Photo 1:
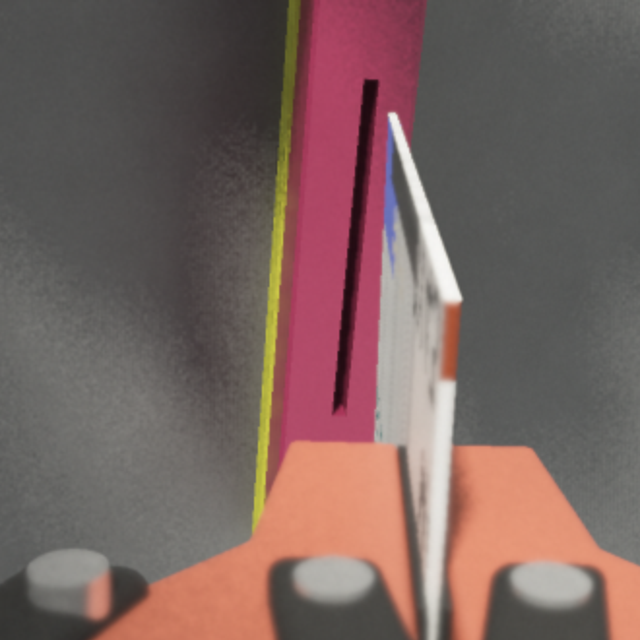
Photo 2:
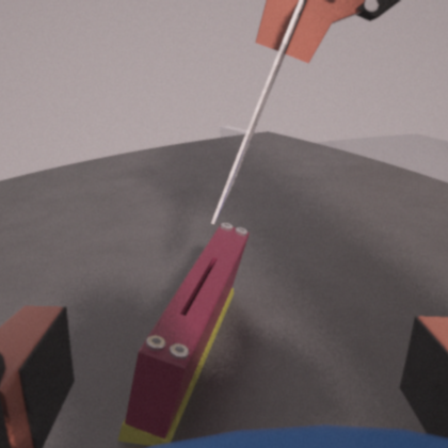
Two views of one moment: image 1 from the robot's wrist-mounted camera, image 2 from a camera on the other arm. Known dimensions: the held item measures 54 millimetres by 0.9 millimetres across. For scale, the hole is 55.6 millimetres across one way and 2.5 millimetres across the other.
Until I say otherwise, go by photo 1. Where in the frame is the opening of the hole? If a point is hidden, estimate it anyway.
[354, 257]
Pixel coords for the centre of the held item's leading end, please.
[382, 324]
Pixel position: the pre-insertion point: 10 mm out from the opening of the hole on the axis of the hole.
[360, 271]
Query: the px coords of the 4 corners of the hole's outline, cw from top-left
[363, 78], [379, 80], [345, 416], [331, 415]
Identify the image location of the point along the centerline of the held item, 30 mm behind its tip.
[391, 403]
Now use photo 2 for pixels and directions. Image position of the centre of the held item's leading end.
[223, 201]
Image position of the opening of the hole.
[201, 283]
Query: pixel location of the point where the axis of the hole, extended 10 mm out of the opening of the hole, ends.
[206, 263]
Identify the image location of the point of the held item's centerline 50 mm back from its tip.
[270, 83]
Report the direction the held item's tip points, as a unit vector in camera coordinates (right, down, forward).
[-0.33, 0.77, 0.54]
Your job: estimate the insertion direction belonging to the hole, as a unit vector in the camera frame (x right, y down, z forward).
[-0.24, 0.80, 0.55]
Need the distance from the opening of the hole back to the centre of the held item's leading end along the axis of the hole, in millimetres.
39 mm
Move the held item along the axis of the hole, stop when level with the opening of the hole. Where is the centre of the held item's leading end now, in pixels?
[201, 282]
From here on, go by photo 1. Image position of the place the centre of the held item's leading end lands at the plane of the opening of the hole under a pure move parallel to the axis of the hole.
[354, 259]
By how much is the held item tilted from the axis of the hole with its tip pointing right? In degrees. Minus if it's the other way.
5.1
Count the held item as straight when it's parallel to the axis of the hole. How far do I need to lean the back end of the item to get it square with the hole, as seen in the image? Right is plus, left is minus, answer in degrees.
5.1°
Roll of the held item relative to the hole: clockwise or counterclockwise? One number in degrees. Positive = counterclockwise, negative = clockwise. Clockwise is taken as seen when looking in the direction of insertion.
3.7
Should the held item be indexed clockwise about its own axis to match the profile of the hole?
Yes
